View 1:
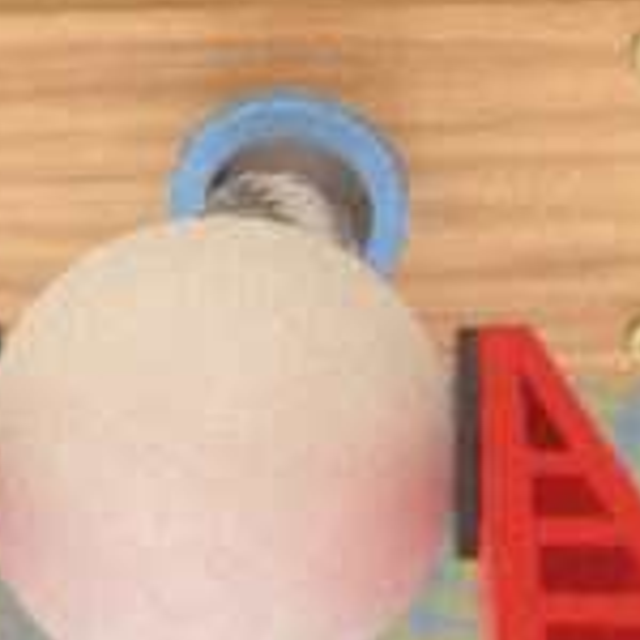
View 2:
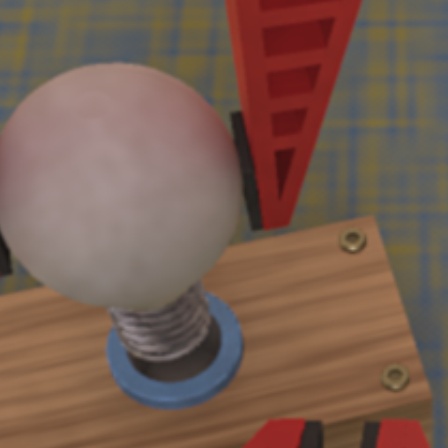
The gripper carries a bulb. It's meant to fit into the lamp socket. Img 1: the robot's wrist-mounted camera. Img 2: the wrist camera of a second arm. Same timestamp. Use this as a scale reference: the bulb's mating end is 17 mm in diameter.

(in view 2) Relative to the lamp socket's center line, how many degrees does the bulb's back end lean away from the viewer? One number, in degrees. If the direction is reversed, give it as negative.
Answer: 1.6
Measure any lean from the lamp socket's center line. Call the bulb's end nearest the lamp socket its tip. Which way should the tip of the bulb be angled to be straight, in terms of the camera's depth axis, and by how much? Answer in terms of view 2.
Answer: Away from the camera, 1.6°
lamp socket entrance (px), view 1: (287, 216)
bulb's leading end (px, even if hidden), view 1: (274, 246)
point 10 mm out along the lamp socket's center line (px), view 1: (279, 261)
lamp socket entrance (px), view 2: (174, 341)
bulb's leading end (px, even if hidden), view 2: (164, 323)
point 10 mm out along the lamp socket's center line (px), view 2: (166, 312)
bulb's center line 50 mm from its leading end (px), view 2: (104, 140)
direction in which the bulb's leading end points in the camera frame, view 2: [0.00, 0.56, 0.83]
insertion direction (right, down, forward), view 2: [-0.03, 0.55, 0.84]
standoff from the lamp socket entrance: 6.6 mm
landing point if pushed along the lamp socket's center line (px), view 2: (169, 343)
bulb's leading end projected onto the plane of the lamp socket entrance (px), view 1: (279, 217)
